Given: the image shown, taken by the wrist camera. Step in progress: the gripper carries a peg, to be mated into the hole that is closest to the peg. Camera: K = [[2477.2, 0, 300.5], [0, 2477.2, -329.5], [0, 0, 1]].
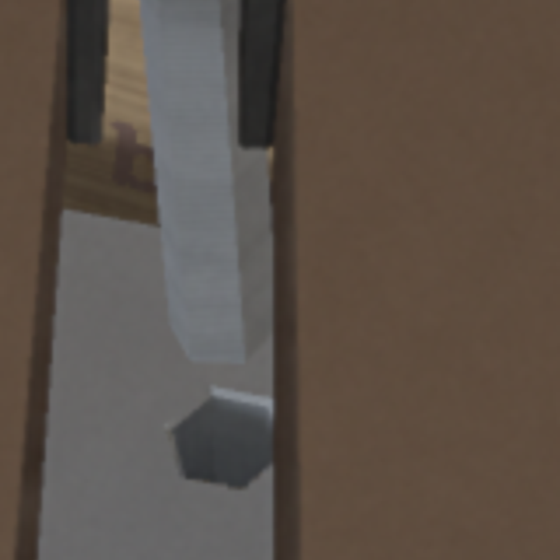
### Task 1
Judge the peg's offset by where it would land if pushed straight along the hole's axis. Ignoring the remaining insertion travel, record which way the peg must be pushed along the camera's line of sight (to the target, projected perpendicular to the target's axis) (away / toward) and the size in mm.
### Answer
Toward, 2 mm
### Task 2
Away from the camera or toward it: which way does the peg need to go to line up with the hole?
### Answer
toward
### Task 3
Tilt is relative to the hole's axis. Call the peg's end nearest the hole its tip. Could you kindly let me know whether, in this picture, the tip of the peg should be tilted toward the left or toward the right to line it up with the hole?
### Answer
The tip should be tilted toward the left.
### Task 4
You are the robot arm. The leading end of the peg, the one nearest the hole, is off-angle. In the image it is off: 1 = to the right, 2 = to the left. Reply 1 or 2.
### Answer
1
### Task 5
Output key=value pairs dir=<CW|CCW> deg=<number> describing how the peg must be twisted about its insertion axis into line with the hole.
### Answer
dir=CW deg=8
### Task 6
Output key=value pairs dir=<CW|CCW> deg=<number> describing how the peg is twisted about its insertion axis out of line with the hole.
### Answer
dir=CCW deg=8
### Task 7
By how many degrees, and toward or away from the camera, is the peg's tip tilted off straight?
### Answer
3 degrees, toward the camera.
